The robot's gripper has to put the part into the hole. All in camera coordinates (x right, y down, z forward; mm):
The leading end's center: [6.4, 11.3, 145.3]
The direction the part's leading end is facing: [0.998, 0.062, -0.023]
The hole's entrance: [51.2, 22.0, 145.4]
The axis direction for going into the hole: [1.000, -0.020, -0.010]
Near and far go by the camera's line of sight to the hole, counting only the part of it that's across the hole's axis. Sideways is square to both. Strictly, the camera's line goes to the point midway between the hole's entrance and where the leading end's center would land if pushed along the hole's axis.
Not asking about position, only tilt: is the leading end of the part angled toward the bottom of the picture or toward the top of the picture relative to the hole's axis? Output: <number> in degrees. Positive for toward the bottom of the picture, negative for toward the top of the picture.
5
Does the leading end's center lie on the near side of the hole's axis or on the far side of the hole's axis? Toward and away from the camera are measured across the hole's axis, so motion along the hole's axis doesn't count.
Near side
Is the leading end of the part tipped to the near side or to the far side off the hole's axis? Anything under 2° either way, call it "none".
none
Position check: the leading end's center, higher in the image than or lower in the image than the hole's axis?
Higher
